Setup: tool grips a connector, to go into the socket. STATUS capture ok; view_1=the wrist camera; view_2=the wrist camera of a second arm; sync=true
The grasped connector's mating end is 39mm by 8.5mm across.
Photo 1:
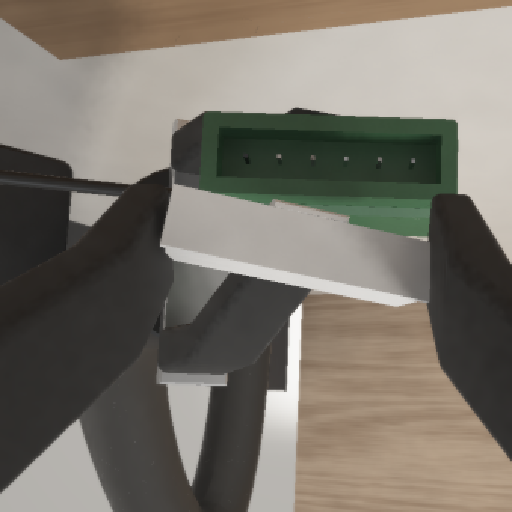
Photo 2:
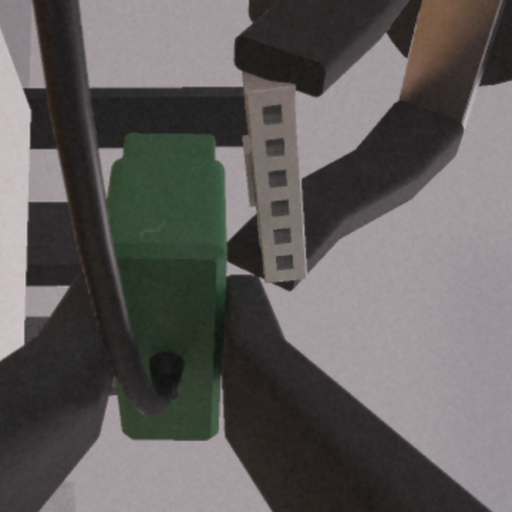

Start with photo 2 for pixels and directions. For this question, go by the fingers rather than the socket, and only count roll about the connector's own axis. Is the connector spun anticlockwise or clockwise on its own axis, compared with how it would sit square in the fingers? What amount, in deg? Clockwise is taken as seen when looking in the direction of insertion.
9° clockwise

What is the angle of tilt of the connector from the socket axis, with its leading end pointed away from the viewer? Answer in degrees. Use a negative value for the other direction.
-12

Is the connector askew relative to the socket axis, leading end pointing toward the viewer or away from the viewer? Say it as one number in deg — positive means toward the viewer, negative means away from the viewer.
12

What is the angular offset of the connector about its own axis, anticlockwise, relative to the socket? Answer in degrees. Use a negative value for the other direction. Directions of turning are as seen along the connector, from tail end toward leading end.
-9

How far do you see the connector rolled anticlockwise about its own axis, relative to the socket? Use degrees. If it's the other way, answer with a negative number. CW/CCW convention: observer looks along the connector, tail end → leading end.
-9

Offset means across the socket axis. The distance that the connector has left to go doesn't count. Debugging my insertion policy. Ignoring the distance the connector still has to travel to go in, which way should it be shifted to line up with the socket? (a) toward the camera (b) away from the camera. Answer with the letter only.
b
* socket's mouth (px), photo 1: [329, 155]
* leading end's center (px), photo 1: [288, 258]
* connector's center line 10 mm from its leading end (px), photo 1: [298, 249]
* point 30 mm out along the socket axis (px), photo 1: [330, 94]
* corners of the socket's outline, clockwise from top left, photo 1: [219, 127], [441, 134], [440, 184], [216, 176]
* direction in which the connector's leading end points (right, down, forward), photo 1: [-0.21, 0.13, 0.97]
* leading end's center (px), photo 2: [278, 193]
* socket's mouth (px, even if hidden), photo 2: [172, 239]
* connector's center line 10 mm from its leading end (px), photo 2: [275, 170]
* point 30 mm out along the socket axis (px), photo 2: [177, 144]
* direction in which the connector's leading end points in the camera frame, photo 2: [-0.01, 0.61, -0.79]
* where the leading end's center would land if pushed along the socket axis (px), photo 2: [281, 214]
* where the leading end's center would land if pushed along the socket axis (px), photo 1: [290, 263]
